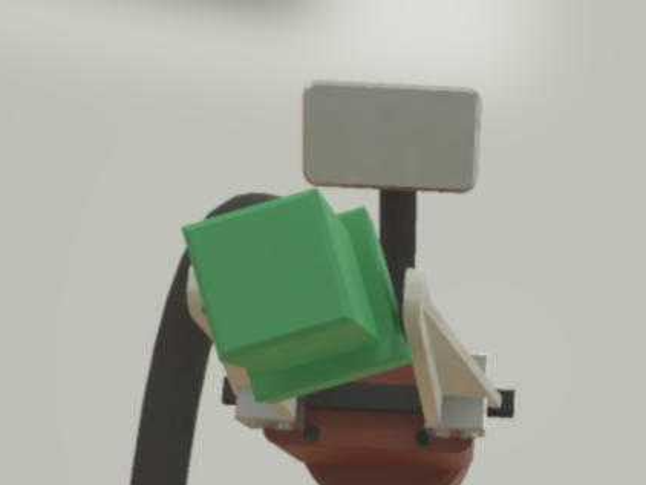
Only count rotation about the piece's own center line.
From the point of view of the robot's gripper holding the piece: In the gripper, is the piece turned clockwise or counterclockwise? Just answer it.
clockwise
